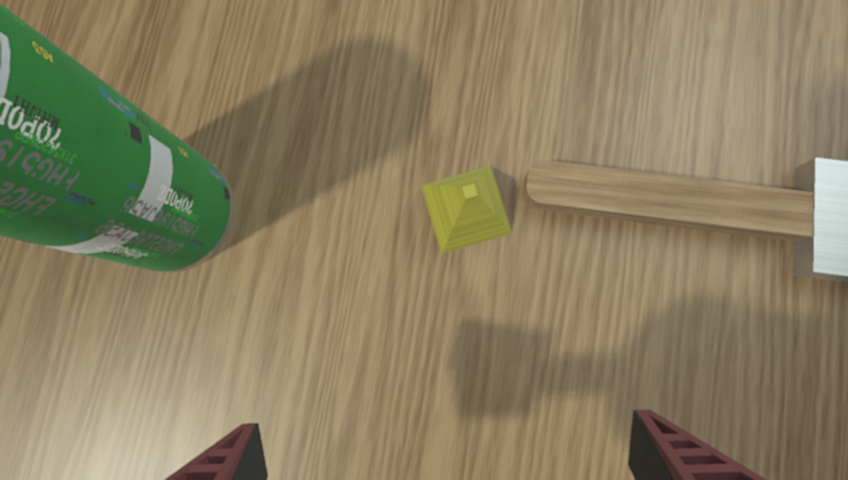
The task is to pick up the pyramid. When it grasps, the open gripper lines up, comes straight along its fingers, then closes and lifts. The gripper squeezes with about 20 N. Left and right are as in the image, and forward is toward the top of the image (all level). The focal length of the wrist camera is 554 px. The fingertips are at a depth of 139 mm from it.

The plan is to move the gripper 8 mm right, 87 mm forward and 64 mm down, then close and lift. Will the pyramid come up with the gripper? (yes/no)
yes

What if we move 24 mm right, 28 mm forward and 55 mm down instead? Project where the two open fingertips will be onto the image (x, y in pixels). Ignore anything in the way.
(381, 337) and (640, 327)

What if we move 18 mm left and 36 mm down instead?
(242, 426) and (534, 416)

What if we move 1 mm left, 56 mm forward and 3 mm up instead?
(265, 231) and (615, 216)

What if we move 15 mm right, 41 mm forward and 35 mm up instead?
(293, 275) and (753, 256)

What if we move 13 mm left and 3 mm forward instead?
(213, 435) and (576, 423)

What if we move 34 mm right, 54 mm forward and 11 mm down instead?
(402, 245) and (725, 232)

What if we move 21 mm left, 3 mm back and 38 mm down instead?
(234, 436) and (523, 426)

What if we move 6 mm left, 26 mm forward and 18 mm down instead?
(267, 342) and (582, 330)
